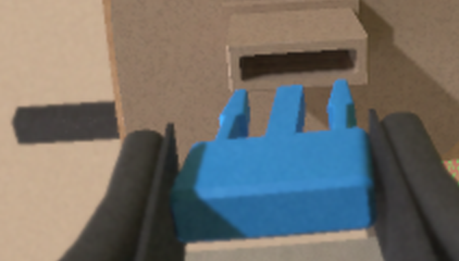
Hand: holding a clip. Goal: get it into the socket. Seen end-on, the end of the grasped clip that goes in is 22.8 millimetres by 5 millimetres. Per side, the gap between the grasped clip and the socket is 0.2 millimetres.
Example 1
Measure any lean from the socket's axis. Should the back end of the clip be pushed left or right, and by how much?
Right, 7°
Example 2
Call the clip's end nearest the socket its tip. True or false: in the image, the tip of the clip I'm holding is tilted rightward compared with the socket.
True
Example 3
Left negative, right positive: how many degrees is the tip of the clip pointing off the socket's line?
7°
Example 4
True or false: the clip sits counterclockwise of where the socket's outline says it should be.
True.
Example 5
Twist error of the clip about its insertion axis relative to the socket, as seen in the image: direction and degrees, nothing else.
counterclockwise 4°
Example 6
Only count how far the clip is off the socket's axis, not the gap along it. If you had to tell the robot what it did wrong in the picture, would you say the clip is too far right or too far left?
I'd say it's too far left.
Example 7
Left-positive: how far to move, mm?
-2.3 mm
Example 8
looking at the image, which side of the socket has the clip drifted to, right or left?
left
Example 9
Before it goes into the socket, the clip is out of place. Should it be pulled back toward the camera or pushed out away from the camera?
Pulled back
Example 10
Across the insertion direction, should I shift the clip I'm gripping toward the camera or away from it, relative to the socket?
I should shift it toward the camera.
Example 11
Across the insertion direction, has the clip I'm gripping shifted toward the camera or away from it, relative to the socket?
It has shifted away from the camera.
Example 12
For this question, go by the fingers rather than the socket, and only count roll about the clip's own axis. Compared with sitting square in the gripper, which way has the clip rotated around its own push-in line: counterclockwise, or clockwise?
It has rotated counterclockwise, by 4 degrees.
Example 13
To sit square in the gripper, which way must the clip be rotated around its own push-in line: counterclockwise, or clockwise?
It must be rotated clockwise, by 4 degrees.
